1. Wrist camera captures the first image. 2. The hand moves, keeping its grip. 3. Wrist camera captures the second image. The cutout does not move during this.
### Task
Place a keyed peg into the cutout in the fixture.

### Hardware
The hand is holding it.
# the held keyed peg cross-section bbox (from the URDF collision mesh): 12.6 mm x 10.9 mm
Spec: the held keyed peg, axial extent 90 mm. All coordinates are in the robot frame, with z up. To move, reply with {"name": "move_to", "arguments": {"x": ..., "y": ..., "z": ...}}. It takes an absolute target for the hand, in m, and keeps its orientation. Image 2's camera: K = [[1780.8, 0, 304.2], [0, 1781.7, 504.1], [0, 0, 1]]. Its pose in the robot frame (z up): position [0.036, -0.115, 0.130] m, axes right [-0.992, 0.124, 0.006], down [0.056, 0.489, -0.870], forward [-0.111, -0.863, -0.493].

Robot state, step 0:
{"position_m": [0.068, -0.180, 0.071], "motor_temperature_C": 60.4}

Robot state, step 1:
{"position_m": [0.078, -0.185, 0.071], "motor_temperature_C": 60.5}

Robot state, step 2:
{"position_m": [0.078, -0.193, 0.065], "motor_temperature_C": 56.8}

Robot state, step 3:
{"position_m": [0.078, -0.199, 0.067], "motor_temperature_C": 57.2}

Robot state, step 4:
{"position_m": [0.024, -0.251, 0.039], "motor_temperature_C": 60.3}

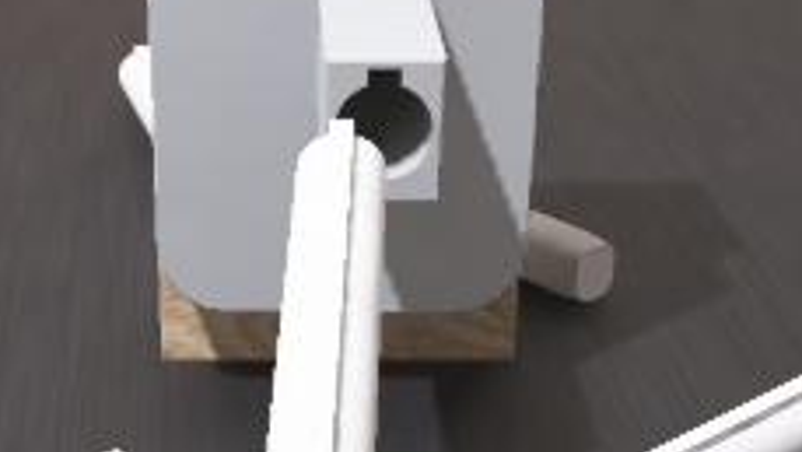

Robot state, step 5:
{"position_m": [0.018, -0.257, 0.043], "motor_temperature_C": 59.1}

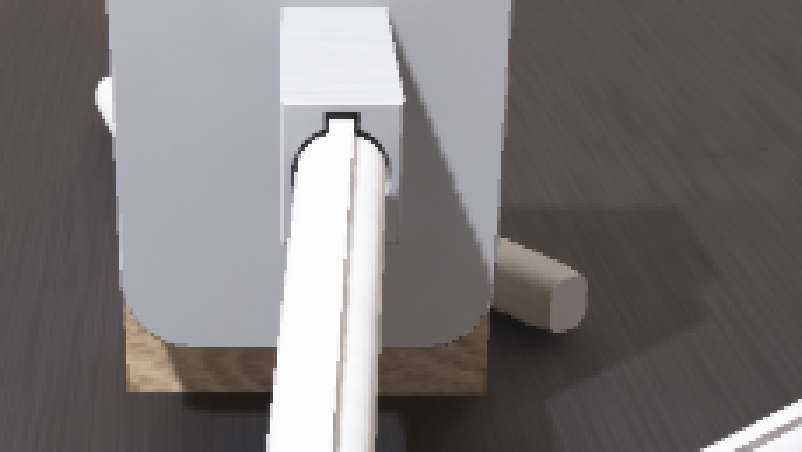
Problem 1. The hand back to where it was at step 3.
{"name": "move_to", "arguments": {"x": 0.078, "y": -0.199, "z": 0.067}}
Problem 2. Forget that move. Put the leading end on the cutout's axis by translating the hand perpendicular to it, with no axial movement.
{"name": "move_to", "arguments": {"x": 0.018, "y": -0.257, "z": 0.042}}
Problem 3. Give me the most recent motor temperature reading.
59.1 C
